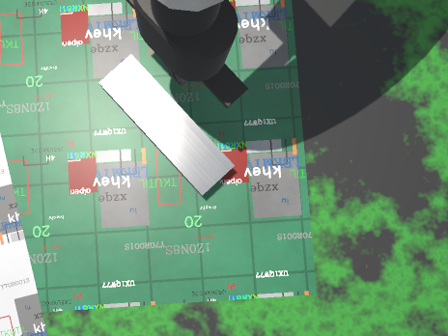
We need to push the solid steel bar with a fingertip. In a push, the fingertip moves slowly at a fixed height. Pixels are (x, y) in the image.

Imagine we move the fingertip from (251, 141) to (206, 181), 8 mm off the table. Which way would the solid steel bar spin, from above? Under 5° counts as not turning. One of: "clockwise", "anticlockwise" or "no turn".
clockwise
